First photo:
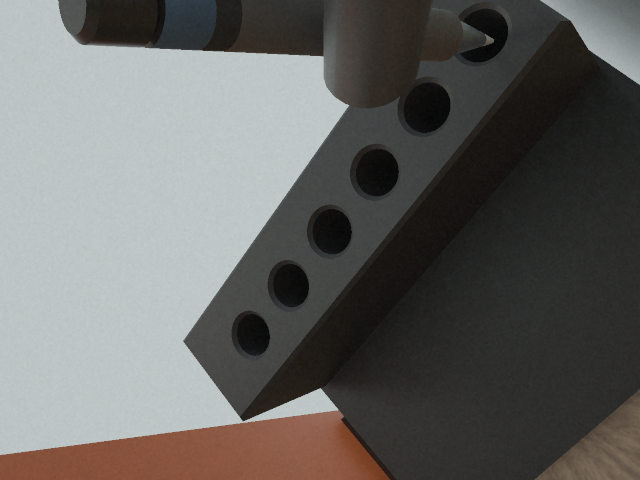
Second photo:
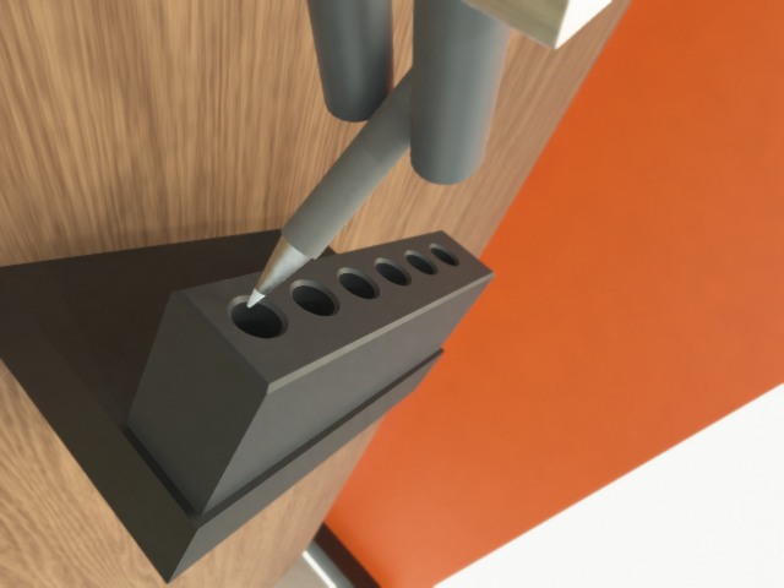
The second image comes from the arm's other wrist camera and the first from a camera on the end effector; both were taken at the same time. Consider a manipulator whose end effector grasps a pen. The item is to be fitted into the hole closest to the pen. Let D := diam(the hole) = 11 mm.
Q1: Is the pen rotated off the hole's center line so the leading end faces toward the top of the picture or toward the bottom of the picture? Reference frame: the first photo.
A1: up
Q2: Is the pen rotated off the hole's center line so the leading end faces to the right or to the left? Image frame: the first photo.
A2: right
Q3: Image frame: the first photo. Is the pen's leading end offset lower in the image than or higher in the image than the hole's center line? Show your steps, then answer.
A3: Leading end at (492, 40), hole at (479, 34)
Gap along the axis ≈ 0.3 mm
Pushed straight in, it lands at (492, 41)
Its miss has a component of 9.0 px toward the bottom of the picture
Scale that way ≈ 4.89 px/mm
Offset = 9.0 / 4.89 = 1.8 mm
So: lower
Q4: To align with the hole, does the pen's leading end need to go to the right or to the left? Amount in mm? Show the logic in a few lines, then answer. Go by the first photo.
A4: Leading end at (492, 40), hole at (479, 34)
Gap along the axis ≈ 0.3 mm
Pushed straight in, it lands at (492, 41)
Its miss has a component of 12.7 px to the right
Scale that way ≈ 4.88 px/mm
Offset = 12.7 / 4.88 = 2.6 mm
So: left, 2.6 mm
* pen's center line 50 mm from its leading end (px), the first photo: (316, 24)
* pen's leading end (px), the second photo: (248, 305)
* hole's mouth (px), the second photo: (258, 316)
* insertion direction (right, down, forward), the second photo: [-0.48, 0.74, 0.47]
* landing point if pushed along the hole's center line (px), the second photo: (248, 306)
